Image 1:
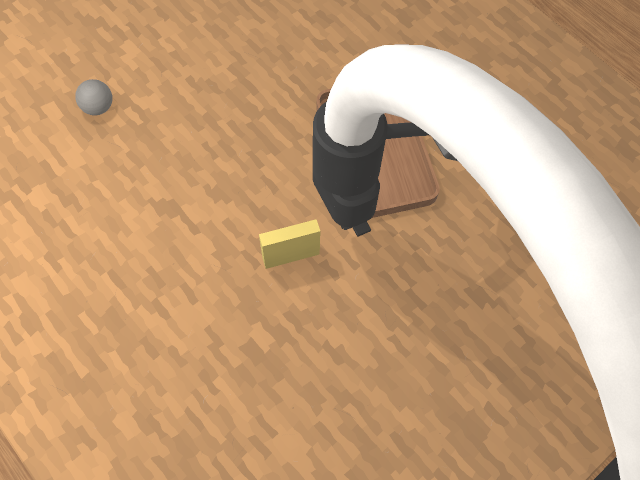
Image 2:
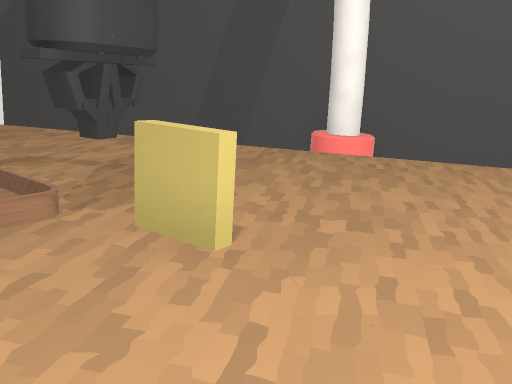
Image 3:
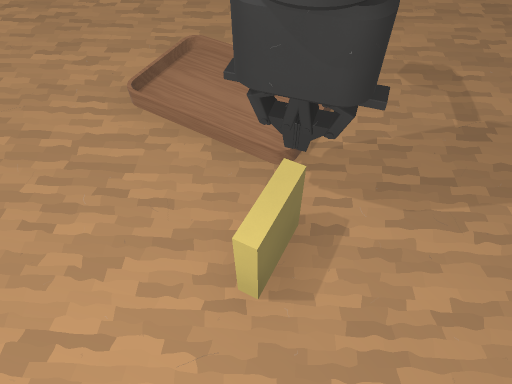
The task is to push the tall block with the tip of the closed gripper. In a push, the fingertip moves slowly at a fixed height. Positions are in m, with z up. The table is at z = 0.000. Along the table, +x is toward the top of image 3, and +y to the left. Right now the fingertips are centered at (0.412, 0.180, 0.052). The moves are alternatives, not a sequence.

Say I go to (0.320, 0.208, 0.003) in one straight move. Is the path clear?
No.

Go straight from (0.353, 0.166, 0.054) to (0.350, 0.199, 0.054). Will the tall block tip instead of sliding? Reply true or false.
true

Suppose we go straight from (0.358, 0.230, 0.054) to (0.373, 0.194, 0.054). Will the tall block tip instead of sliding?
Yes.
